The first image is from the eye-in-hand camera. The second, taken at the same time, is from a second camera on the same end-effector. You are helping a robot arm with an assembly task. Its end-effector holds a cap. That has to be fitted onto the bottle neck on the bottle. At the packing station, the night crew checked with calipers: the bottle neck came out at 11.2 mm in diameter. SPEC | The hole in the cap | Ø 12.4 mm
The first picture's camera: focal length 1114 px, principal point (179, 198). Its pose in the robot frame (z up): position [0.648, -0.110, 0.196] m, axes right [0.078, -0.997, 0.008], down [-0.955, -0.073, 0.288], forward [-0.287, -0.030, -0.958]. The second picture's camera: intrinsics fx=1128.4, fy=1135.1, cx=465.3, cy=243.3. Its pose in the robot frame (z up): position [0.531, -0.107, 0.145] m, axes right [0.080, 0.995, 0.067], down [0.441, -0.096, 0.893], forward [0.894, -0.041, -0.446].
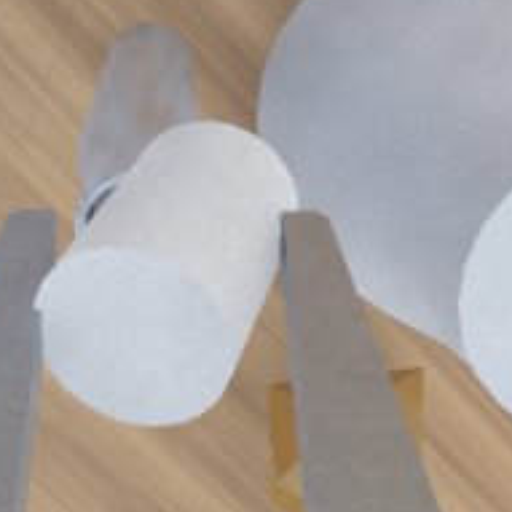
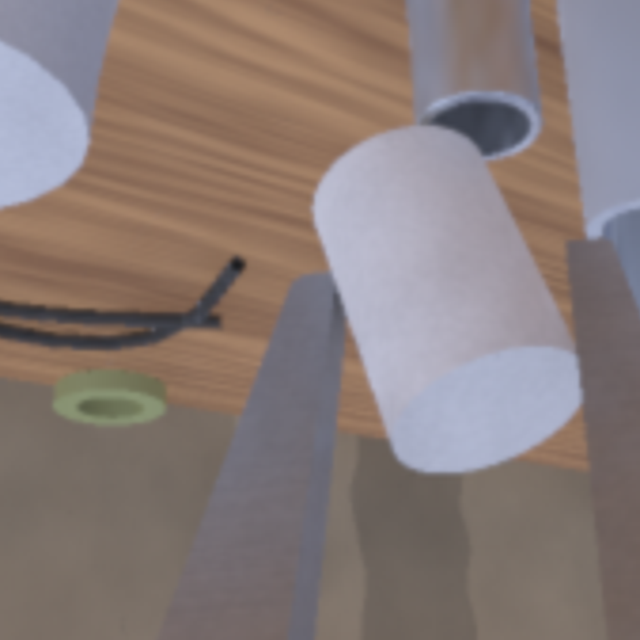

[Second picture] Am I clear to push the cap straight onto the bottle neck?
No. Swing the cap's tail end 15° to the left and 13° away from the viewer, pivoting on its leading end. Move the cap 7.3 mm to the right and 4.9 mm toward the viewer. Then slide it straight on.
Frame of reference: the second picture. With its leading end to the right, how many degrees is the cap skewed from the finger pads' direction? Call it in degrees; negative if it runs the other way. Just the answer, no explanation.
-17
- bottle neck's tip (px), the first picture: (131, 227)
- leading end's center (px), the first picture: (214, 198)
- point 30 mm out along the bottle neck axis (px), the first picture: (117, 359)
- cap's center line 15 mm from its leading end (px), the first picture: (167, 278)
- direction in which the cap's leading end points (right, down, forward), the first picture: [0.29, -0.44, 0.85]
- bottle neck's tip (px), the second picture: (478, 129)
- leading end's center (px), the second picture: (399, 191)
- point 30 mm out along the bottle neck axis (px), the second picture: (508, 471)
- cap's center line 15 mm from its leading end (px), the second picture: (453, 320)
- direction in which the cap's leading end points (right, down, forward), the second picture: [-0.33, -0.72, 0.61]
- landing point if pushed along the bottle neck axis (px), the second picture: (398, 164)
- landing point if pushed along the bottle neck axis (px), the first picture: (213, 190)
